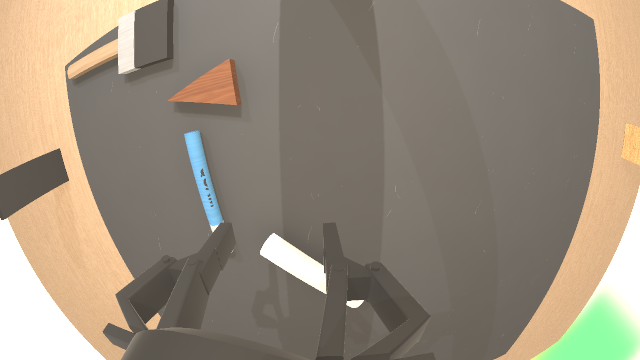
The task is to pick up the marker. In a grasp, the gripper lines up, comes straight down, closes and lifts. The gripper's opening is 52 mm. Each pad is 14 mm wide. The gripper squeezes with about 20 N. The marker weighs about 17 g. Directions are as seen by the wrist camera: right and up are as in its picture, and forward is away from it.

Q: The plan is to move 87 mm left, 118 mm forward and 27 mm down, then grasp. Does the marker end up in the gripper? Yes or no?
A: Yes

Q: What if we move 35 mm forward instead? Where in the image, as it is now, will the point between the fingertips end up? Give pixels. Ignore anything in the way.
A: (285, 223)

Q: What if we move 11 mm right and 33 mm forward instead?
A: (301, 224)

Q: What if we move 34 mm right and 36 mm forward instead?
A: (333, 222)

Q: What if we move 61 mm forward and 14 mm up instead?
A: (289, 200)

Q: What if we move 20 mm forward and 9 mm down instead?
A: (282, 241)

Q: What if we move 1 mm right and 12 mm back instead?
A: (274, 239)

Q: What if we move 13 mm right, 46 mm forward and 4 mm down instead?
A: (304, 226)

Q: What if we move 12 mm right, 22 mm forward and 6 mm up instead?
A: (300, 217)
